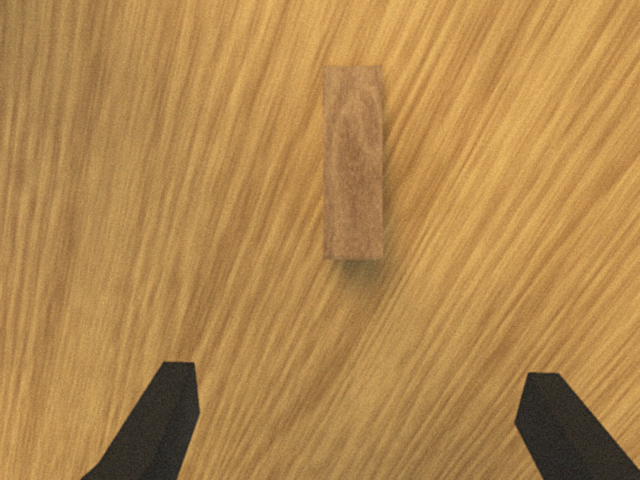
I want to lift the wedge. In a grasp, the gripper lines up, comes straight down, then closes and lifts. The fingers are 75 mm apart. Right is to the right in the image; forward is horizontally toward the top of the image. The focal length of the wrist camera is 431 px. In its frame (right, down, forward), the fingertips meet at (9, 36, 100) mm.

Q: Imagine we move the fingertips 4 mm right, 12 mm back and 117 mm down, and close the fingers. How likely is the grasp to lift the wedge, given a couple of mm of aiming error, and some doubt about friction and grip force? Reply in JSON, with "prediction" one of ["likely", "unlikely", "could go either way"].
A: {"prediction": "likely"}

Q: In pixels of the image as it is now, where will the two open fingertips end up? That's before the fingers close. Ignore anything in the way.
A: (274, 237) and (426, 242)

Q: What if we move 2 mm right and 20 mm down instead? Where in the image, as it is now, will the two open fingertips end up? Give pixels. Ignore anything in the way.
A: (223, 337) and (496, 345)

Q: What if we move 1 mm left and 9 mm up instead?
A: (180, 418) and (531, 428)

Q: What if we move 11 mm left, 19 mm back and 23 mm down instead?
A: (190, 382) and (440, 390)

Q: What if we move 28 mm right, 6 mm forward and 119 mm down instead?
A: (322, 202) and (478, 207)

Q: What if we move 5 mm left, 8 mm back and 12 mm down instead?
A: (192, 380) and (476, 388)

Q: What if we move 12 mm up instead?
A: (182, 430) and (544, 440)

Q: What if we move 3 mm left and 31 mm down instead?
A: (215, 314) and (466, 322)

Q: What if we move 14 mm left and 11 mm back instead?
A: (146, 424) and (454, 433)
